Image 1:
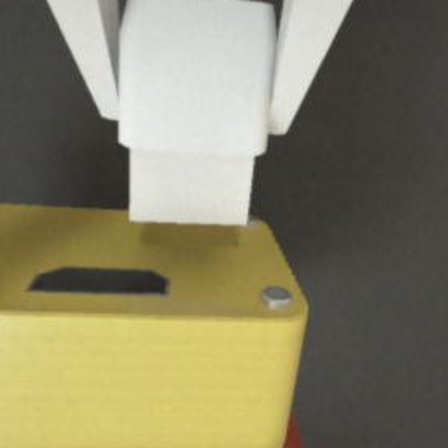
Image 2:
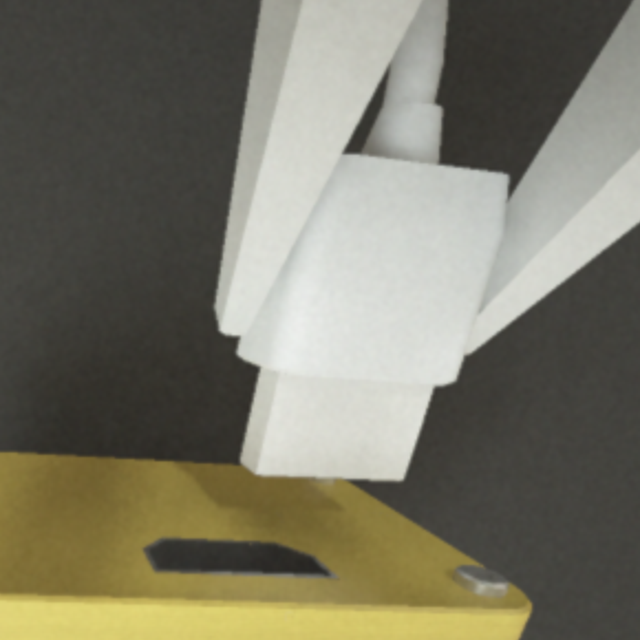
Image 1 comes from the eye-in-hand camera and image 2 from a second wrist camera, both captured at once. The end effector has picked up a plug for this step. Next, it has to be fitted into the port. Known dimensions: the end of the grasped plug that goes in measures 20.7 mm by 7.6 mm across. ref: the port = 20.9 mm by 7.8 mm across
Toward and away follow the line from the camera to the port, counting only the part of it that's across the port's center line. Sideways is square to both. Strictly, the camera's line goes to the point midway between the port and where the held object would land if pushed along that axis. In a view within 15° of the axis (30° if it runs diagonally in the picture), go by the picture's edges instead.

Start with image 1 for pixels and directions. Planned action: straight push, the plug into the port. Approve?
No. Roll the plug 2° clockwise, as seen from its tail end. Move the plug 14.4 mm left and 9.0 mm toward the camera. Then guide it straight in.

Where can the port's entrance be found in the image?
(103, 280)

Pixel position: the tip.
(188, 216)

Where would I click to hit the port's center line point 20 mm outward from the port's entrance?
(102, 163)

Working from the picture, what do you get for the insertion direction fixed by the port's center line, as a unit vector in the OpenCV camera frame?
[-0.09, 0.93, 0.35]

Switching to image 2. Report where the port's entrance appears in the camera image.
(232, 556)

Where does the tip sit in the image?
(314, 468)

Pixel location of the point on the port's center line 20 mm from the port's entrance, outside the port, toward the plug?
(270, 395)

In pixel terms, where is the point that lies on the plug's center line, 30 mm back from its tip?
(379, 227)

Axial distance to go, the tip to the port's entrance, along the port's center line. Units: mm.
8.6 mm

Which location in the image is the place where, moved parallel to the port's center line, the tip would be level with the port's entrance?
(298, 526)

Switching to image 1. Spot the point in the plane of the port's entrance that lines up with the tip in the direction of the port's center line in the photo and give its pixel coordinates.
(185, 258)
